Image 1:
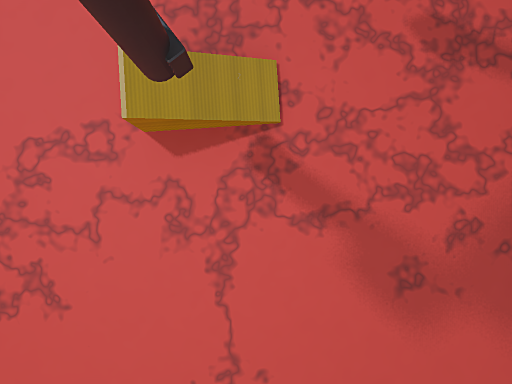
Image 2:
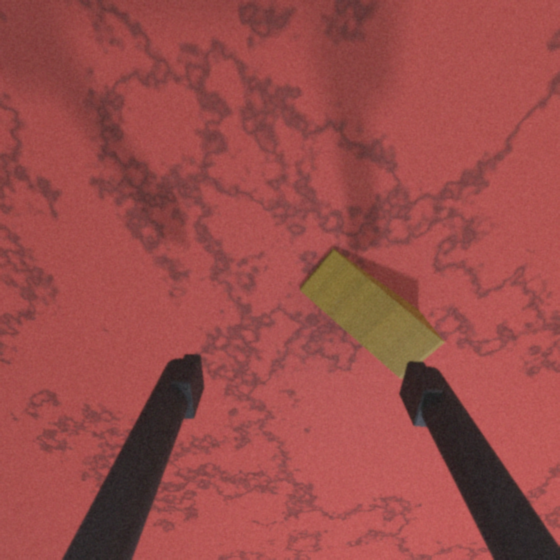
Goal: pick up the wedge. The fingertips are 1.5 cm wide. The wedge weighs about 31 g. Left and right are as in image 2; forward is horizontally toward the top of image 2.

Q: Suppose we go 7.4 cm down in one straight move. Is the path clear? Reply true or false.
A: false
